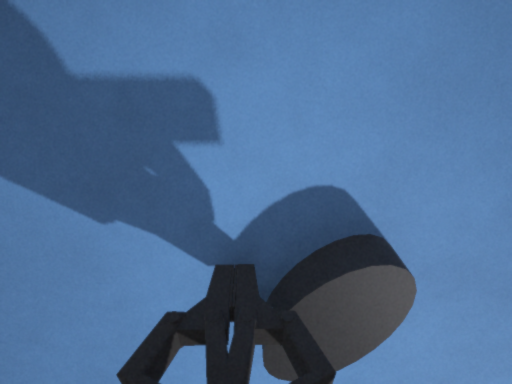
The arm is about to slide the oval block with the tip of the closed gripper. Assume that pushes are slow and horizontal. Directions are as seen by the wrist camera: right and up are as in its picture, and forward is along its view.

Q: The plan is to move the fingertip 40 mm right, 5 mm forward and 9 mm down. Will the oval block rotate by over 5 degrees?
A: Yes

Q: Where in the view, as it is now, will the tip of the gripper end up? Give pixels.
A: (316, 287)

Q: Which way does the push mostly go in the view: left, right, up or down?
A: right

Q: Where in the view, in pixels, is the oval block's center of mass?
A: (327, 312)

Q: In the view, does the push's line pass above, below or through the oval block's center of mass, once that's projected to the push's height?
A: Above it
